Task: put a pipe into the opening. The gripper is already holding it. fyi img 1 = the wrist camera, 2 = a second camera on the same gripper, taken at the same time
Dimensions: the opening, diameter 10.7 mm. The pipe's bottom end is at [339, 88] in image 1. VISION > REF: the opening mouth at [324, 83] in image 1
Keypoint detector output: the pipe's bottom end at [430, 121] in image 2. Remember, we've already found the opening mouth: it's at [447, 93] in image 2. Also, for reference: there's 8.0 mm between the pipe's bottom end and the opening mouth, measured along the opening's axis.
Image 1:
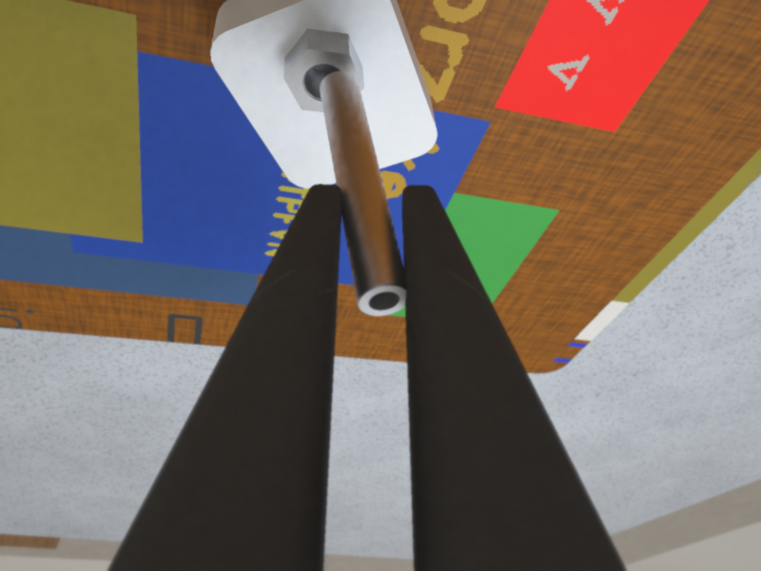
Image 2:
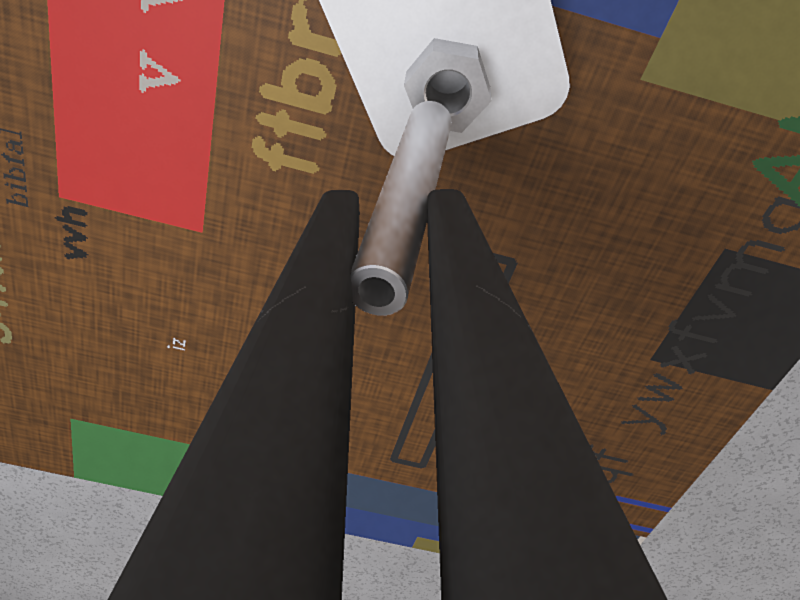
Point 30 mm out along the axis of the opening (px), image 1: [326, 159]
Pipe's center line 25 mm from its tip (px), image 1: [353, 153]
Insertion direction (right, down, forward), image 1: [-0.07, -0.79, 0.60]
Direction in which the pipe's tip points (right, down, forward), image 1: [-0.16, -0.78, 0.60]
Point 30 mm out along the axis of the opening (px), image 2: [446, 148]
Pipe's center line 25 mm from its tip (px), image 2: [414, 170]
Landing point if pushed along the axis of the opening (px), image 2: [431, 108]
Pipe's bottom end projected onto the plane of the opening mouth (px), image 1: [338, 70]

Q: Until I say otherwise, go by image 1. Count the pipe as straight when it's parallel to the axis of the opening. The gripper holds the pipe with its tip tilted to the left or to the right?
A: The tip is tilted to the left.

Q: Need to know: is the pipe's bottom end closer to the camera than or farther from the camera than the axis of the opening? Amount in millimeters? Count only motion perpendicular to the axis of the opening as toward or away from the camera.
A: 3.9 mm closer

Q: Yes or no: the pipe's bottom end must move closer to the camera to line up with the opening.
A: No

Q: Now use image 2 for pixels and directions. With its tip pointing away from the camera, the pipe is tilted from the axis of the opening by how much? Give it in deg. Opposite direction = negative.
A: 0
